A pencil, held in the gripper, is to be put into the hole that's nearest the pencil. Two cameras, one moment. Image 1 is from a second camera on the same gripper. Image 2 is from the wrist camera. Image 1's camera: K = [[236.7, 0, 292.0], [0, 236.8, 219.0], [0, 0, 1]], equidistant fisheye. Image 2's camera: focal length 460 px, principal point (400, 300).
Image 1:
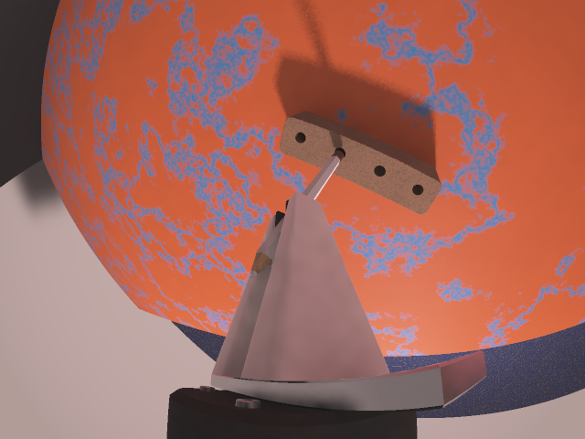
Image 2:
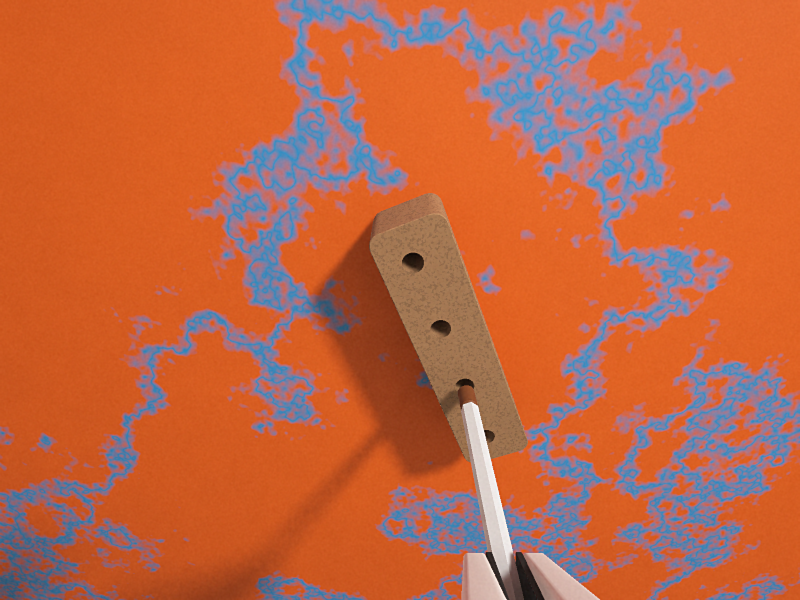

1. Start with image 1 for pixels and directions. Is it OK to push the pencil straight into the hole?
Yes. It's lined up and straight, so push it straight in.
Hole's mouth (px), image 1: (339, 153)
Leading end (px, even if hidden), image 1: (339, 154)
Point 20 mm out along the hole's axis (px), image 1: (332, 162)
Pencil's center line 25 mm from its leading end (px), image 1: (329, 167)
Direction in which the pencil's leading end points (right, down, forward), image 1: [0.39, -0.54, 0.74]
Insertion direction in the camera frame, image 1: [0.39, -0.54, 0.75]
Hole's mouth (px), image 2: (464, 386)
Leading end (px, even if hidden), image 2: (465, 390)
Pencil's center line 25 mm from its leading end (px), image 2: (474, 432)
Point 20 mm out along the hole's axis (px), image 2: (470, 418)
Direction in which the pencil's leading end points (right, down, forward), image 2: [-0.01, -0.45, 0.89]
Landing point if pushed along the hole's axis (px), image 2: (464, 386)
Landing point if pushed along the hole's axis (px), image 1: (340, 153)
